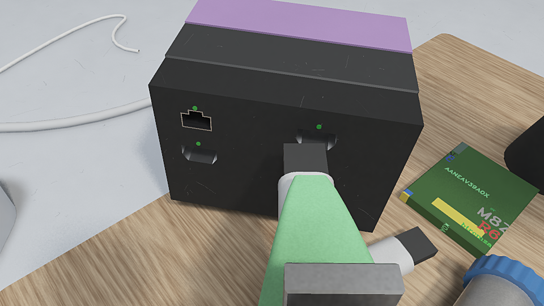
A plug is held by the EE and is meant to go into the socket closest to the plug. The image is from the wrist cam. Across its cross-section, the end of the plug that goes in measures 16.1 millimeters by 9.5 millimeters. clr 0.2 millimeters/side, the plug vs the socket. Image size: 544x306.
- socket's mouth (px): (316, 140)
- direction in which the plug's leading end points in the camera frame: [0.01, -0.72, 0.70]
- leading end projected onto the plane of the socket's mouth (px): (305, 138)
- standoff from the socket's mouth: 7.6 mm
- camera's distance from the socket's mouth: 16.1 cm
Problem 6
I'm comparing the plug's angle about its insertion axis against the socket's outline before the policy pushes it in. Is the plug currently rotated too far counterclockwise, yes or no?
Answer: Yes.
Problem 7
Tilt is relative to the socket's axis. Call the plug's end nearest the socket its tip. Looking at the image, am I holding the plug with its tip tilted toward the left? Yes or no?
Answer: Yes
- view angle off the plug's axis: 46 degrees
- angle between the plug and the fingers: 0 degrees
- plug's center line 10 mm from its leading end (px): (304, 169)
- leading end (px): (303, 151)
